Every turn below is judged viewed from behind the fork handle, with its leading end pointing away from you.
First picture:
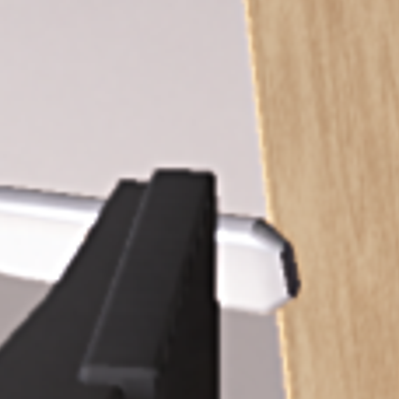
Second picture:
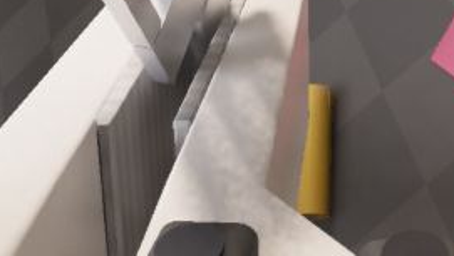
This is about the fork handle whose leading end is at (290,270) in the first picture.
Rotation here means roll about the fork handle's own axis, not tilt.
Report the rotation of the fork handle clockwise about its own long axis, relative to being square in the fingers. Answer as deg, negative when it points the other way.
11
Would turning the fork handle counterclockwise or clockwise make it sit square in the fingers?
counterclockwise
